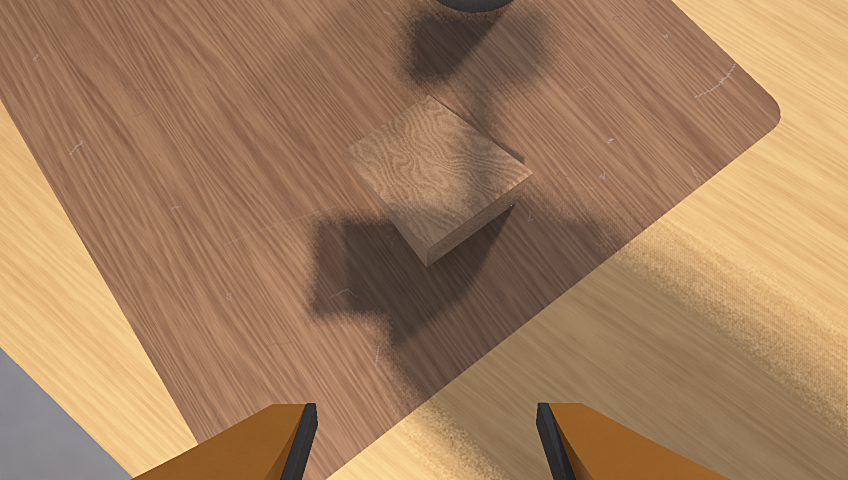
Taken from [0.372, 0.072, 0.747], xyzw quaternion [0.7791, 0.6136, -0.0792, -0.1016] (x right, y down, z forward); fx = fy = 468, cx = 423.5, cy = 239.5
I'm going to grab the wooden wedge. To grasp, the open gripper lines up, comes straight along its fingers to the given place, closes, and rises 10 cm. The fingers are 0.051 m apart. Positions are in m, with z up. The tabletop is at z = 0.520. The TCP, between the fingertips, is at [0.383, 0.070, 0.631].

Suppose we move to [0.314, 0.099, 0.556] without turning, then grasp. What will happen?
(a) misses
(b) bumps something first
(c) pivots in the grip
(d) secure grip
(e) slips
e

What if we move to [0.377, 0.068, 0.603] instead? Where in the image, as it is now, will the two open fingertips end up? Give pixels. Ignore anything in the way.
[327, 382] and [501, 382]

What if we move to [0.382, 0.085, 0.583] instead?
[390, 384] and [542, 383]

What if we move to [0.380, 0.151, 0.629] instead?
[635, 316] and [839, 315]
